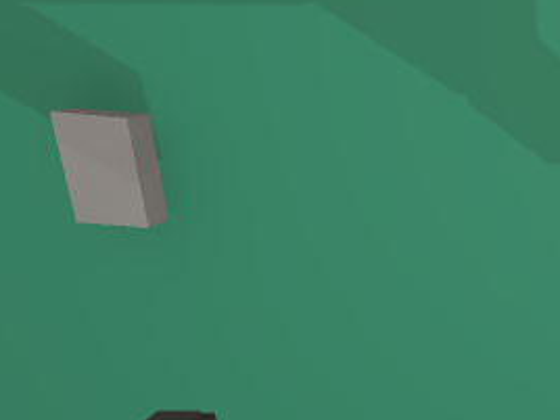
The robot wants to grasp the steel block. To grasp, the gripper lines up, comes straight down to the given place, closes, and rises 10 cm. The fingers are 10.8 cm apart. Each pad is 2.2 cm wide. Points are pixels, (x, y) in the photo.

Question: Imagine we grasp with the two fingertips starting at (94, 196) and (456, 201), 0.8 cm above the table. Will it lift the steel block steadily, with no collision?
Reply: No.
